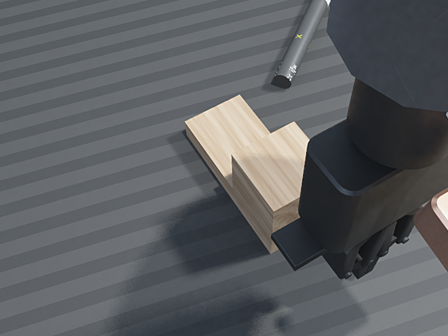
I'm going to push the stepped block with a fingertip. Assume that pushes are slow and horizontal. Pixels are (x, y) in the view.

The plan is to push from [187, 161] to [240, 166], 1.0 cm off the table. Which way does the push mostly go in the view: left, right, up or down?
right

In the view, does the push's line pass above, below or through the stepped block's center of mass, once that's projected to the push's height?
Above it

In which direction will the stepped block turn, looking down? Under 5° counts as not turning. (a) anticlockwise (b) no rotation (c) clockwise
c
